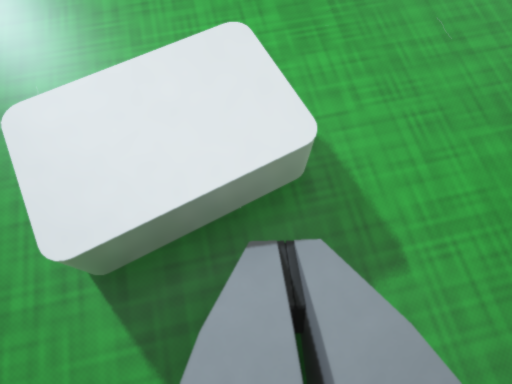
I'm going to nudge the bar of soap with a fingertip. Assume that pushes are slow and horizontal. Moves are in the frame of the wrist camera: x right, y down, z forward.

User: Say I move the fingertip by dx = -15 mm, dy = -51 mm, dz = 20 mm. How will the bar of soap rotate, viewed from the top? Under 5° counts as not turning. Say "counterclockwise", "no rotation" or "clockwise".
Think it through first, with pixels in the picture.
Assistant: The push goes from [284, 252] to [235, 99].
In the picture, it goes mostly up.
The center of mass is at [168, 143]. Projected to the push's height, it's at [172, 152].
The push's line passes right of the center of mass.
Pushing up, right of the center of mass, turns it counterclockwise.
Answer: counterclockwise

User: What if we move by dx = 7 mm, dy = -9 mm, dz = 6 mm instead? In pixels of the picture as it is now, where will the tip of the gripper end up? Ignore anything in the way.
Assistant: [305, 219]
